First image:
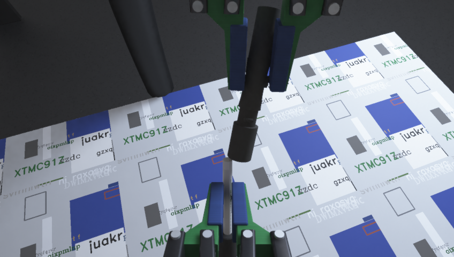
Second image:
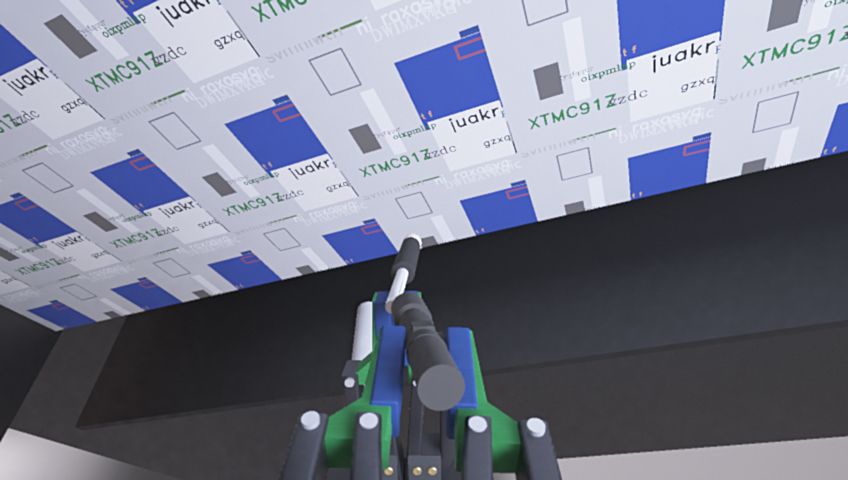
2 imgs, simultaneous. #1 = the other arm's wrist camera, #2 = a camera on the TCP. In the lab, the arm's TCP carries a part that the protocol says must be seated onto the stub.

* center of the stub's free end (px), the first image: (227, 159)
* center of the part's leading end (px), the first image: (239, 157)
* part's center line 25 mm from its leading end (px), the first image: (247, 118)
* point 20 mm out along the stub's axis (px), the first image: (227, 129)
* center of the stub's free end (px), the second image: (392, 306)
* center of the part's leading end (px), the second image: (407, 308)
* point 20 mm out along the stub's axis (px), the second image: (386, 323)
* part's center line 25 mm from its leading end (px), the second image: (414, 324)
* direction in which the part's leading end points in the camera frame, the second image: [-0.14, -0.11, 0.98]
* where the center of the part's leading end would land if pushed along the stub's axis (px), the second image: (408, 307)
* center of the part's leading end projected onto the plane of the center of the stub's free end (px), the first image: (239, 159)
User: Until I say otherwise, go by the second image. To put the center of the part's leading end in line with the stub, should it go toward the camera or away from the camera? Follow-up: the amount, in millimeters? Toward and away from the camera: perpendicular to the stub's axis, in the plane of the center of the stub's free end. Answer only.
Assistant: away, 1.8 mm
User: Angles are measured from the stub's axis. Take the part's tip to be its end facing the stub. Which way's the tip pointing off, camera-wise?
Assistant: Away from the camera.
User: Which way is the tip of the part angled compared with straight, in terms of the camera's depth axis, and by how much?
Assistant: Away from the camera, 7°
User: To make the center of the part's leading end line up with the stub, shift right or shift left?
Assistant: left
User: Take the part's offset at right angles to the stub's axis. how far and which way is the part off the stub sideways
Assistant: 6.8 mm right
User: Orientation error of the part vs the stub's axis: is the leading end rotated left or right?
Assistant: left
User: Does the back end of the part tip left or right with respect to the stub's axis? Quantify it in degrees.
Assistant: right, 8°
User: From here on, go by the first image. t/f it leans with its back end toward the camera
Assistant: false
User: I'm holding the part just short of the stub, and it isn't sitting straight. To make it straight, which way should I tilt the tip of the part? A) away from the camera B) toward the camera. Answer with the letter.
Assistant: A
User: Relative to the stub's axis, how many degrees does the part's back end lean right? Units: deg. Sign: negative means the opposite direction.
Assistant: 10
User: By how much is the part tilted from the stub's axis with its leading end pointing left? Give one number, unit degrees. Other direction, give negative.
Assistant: 10
